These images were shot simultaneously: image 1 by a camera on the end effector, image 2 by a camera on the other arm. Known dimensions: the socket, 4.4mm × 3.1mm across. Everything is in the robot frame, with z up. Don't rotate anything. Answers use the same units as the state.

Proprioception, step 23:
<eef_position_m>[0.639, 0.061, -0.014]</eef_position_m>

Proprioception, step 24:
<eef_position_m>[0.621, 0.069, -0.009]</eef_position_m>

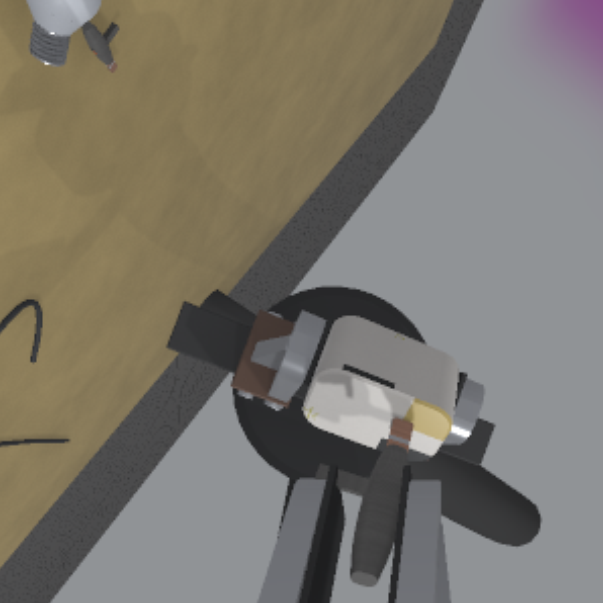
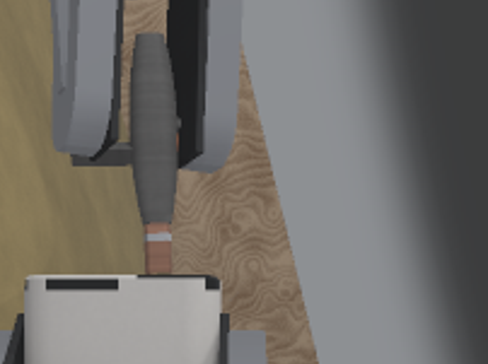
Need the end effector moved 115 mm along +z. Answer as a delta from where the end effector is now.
[0.000, 0.000, 0.115]
